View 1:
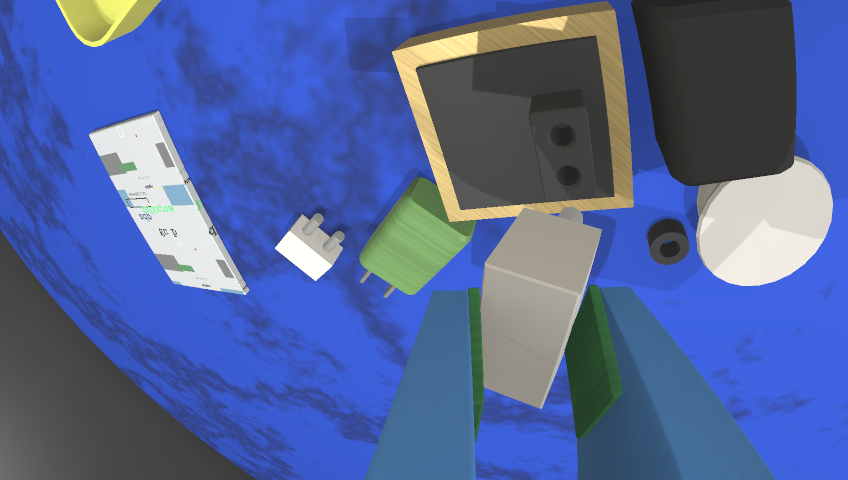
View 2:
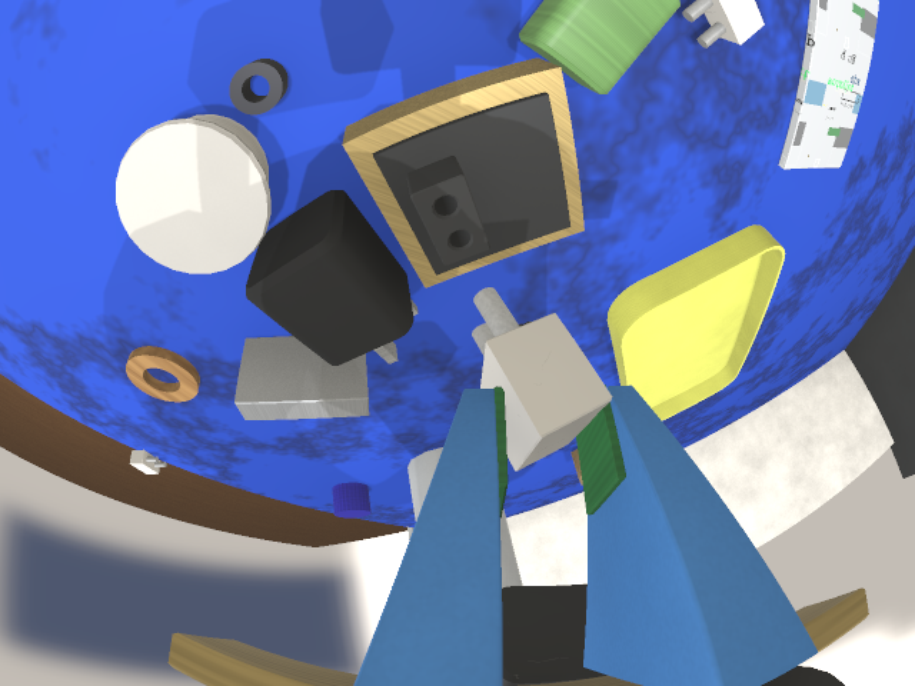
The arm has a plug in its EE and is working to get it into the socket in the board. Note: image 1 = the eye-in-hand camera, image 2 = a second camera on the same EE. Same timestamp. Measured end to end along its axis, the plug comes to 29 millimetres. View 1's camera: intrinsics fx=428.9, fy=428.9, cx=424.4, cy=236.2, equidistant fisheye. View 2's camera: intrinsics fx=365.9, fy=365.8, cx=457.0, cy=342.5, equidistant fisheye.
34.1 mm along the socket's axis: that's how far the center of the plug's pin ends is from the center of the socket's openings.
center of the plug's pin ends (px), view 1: (565, 244)
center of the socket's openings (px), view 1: (564, 157)
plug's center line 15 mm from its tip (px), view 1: (544, 288)
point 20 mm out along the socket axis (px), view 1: (564, 200)
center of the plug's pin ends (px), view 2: (482, 314)
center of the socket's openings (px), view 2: (453, 224)
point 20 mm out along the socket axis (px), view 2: (470, 271)
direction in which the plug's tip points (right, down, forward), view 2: [-0.42, -0.78, 0.47]
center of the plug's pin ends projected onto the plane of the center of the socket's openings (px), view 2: (452, 222)
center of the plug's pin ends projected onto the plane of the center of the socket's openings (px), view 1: (566, 160)
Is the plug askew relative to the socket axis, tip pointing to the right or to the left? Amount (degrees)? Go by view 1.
right, 12 degrees
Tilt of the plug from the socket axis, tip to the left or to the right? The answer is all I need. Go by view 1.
right
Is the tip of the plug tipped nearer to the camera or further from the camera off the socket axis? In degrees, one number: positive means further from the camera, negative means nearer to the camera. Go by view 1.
+9
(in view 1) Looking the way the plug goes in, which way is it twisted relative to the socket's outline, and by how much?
Clockwise, 16°
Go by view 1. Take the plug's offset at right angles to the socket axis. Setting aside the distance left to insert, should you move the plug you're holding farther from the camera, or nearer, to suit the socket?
Nearer
